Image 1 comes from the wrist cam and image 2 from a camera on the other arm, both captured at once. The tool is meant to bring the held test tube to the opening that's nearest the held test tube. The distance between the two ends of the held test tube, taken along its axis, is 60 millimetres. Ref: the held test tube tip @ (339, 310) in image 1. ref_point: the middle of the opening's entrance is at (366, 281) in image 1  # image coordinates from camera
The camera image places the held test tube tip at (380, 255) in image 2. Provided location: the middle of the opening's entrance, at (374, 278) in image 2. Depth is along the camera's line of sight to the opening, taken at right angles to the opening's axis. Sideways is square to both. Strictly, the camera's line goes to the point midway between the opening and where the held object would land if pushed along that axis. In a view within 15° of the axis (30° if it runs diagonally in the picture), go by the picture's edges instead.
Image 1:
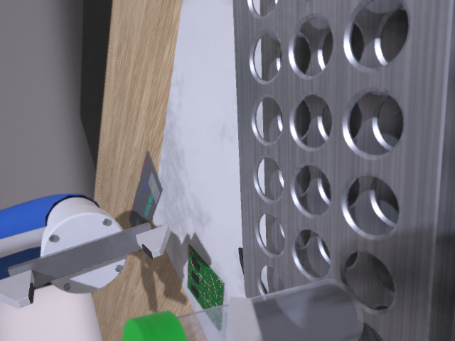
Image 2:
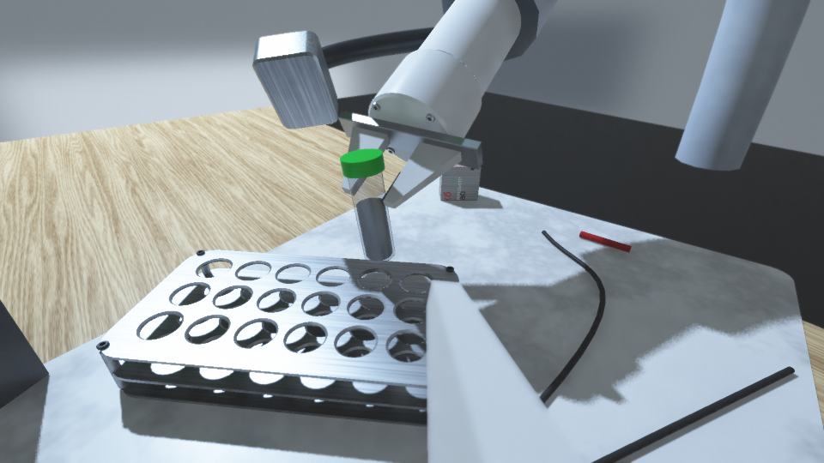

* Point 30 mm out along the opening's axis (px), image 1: (294, 314)
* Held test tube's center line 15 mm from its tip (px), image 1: (301, 322)
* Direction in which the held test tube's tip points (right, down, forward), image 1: [0.85, -0.01, 0.53]
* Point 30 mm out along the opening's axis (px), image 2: (372, 234)
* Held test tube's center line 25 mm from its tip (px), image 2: (372, 216)
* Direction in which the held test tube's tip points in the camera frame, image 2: [0.12, 0.87, 0.48]
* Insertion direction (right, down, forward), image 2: [-0.01, 0.87, 0.49]
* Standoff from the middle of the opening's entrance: 15.0 mm
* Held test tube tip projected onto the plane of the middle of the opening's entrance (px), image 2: (380, 276)
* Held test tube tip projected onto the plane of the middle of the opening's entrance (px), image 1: (372, 293)

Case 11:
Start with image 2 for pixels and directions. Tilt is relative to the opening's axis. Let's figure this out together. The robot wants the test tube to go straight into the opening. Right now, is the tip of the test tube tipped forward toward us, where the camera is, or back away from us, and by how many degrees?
Forward toward us, 2 degrees.

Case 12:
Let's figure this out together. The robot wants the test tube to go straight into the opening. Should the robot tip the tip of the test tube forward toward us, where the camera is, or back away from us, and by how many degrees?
Back away from us, 2 degrees.

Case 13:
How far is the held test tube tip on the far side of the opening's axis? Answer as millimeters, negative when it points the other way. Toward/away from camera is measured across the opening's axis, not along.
1.8

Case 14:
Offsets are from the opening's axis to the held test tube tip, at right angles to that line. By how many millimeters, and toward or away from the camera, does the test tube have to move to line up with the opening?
1.8 mm toward the camera.

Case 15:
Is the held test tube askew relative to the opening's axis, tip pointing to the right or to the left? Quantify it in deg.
7 degrees right

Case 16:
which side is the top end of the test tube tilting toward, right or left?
left

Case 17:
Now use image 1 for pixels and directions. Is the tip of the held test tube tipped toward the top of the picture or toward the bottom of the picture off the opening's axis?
Down

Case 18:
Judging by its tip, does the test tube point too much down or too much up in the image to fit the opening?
down

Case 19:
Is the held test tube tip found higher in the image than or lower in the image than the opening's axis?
Lower
